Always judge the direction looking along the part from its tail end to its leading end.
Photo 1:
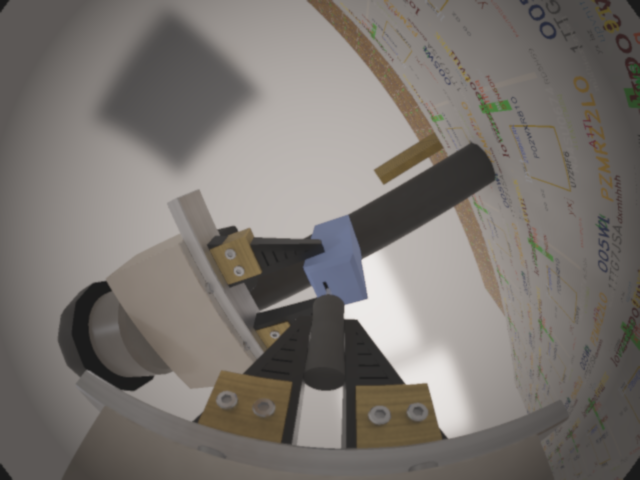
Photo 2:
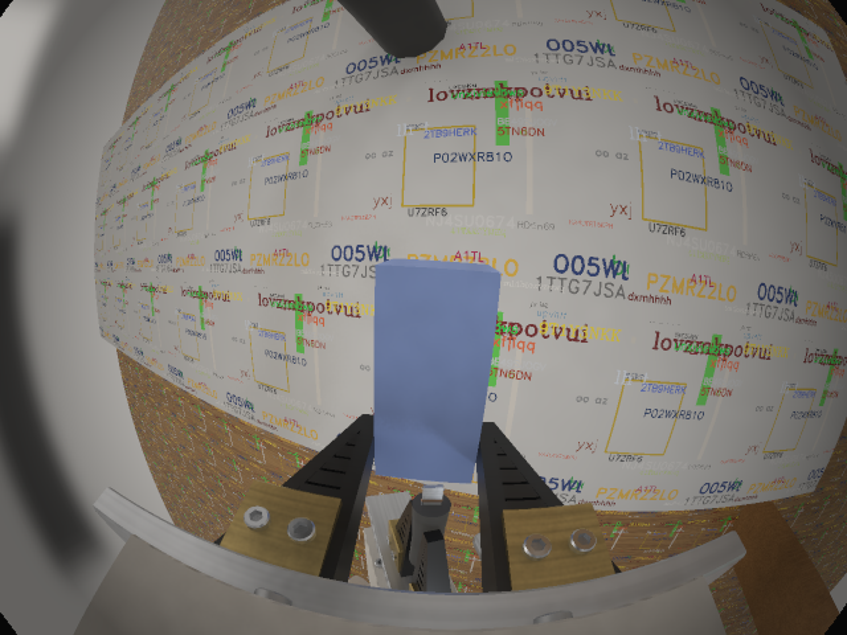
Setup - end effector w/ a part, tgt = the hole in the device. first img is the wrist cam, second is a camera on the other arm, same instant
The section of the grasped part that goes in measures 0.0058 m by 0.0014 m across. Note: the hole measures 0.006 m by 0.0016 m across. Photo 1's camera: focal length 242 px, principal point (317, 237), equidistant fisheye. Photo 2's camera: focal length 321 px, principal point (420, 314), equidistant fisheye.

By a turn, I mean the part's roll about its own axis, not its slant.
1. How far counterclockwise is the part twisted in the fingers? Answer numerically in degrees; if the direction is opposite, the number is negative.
14.2
